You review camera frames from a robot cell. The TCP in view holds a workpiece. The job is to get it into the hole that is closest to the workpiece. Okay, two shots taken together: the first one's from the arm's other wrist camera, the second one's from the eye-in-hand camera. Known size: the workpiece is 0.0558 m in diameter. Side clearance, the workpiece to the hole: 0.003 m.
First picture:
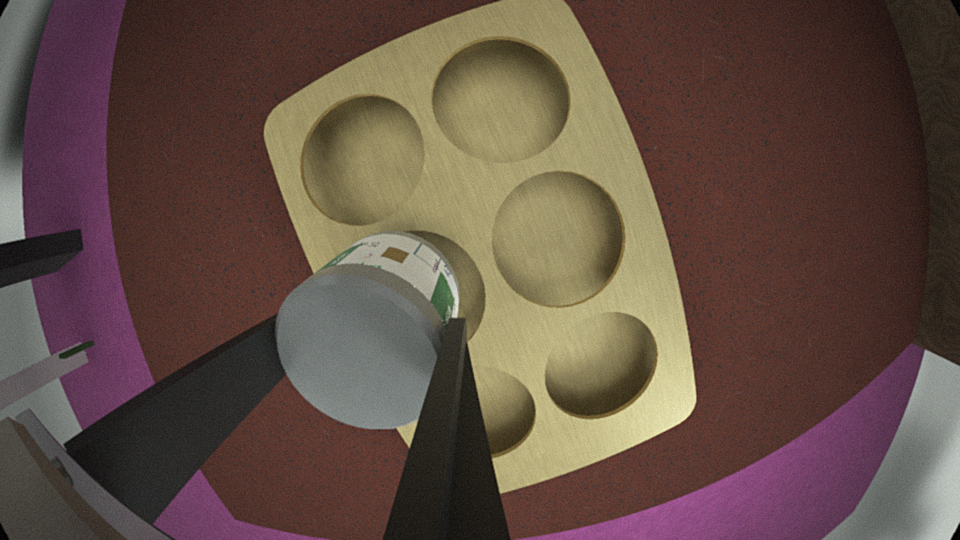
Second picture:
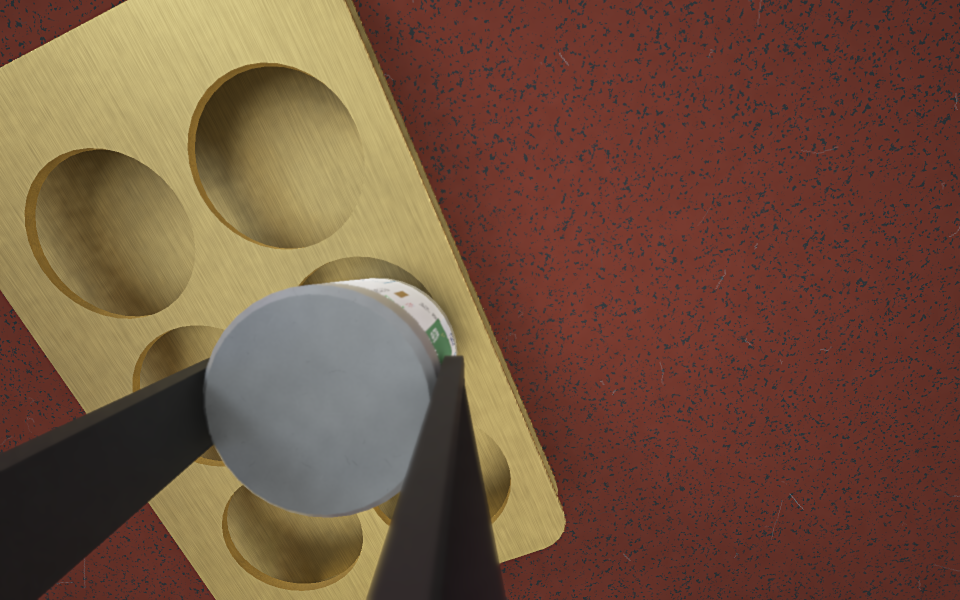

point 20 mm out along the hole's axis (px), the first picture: (408, 311)
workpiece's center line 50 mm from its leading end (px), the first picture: (359, 354)
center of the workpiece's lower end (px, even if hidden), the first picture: (396, 292)
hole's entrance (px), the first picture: (417, 298)
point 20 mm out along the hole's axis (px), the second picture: (346, 355)
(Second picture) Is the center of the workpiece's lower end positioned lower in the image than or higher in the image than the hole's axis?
lower
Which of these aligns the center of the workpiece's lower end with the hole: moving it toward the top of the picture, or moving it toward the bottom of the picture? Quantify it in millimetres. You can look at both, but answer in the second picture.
up, 4 mm
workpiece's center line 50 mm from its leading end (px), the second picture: (329, 397)
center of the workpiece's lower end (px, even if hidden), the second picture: (382, 353)
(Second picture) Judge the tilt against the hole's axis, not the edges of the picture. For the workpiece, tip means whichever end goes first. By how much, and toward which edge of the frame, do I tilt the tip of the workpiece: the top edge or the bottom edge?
8° toward the top edge
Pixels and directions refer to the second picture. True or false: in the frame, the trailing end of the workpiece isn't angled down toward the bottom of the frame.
True
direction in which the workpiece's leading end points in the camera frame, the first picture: [0.01, -0.33, 0.95]
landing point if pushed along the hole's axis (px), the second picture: (386, 347)
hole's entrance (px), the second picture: (364, 336)
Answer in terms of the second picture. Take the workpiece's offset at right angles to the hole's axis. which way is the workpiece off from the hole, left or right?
right
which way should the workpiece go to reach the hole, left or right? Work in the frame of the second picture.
left
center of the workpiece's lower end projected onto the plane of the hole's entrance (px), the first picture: (399, 288)
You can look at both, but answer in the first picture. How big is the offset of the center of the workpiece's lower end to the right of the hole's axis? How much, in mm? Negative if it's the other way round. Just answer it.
-8
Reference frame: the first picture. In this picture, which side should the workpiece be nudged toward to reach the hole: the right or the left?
It should be nudged toward the right.
